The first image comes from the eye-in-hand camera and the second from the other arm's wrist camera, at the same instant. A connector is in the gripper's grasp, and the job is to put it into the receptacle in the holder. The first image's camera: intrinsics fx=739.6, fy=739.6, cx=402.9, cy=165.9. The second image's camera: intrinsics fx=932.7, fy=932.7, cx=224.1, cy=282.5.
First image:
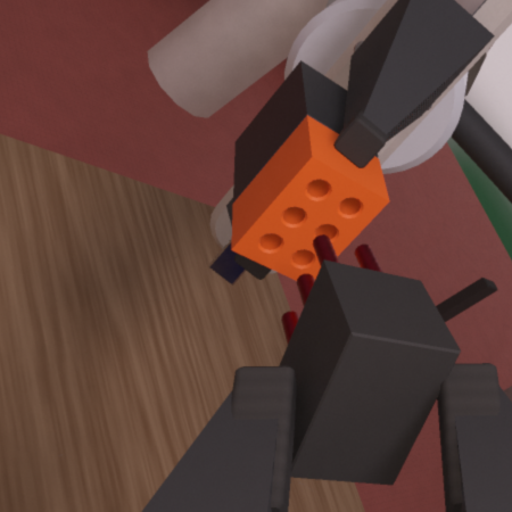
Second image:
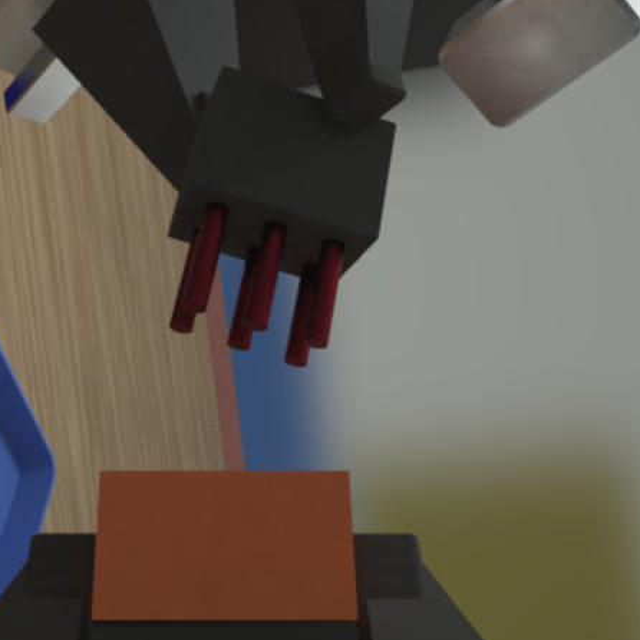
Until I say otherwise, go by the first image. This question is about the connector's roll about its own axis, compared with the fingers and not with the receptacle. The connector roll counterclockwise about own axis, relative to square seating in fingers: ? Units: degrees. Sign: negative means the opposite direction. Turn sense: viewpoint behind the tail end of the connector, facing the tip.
-22.5
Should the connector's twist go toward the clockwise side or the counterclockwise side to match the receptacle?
clockwise
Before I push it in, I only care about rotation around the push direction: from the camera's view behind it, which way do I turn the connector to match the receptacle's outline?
Clockwise
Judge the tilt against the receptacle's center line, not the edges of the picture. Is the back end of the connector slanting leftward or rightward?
It slants rightward.
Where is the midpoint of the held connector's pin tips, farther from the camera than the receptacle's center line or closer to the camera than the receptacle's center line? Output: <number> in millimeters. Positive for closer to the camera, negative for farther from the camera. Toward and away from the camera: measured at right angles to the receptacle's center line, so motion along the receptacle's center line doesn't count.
2.2
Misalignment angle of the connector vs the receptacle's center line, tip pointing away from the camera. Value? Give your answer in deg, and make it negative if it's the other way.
9.0
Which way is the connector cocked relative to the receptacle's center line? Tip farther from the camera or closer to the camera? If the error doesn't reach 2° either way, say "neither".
Farther
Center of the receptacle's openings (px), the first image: x=310, y=225
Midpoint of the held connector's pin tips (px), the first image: x=326, y=285
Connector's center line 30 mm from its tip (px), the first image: x=368, y=400
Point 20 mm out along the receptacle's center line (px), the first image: x=317, y=295
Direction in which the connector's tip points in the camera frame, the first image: [-0.29, -0.41, 0.86]
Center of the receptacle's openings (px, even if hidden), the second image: x=224, y=490
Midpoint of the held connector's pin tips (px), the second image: x=246, y=336
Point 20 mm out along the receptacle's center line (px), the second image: x=224, y=334
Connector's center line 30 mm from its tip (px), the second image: x=287, y=143
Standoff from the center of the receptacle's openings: 19.8 mm
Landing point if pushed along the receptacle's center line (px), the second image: x=248, y=491
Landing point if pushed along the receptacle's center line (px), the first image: x=318, y=216
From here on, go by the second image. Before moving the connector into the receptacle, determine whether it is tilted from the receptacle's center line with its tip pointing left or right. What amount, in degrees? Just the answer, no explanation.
Left, 11.8°
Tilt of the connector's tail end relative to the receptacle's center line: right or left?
Right
